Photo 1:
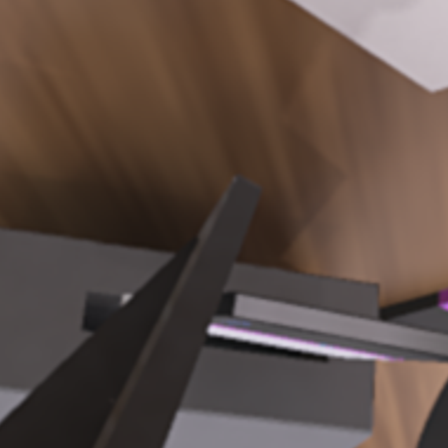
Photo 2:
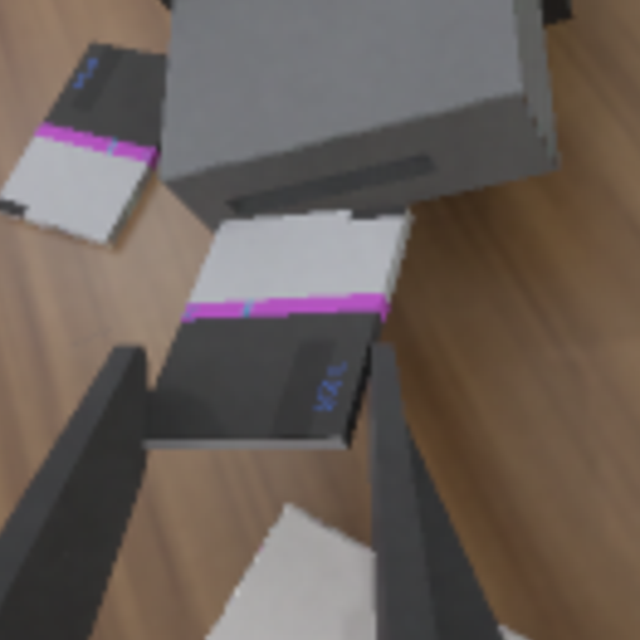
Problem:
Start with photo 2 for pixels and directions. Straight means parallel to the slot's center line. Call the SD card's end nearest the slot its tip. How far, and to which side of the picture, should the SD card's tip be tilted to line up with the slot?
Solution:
14° to the left
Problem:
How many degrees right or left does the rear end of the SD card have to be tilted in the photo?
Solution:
14° right.
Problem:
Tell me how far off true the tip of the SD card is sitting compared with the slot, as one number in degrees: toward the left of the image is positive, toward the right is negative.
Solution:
-14°
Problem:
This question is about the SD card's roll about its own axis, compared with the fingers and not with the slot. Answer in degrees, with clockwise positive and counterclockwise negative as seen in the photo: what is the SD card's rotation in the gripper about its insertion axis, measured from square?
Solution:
-20°
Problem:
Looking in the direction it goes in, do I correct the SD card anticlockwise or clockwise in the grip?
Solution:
clockwise
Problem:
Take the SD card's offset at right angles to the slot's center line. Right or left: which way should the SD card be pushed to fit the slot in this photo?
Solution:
It should be pushed to the right.
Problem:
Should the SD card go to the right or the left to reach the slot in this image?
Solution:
The right
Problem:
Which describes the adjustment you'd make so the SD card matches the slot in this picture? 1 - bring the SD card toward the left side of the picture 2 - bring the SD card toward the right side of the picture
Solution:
2
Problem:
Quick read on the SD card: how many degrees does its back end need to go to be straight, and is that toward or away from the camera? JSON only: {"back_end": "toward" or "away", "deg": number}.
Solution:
{"back_end": "away", "deg": 11}
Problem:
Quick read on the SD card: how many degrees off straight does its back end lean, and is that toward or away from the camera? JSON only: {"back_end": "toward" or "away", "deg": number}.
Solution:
{"back_end": "toward", "deg": 11}
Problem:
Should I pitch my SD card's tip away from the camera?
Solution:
No.
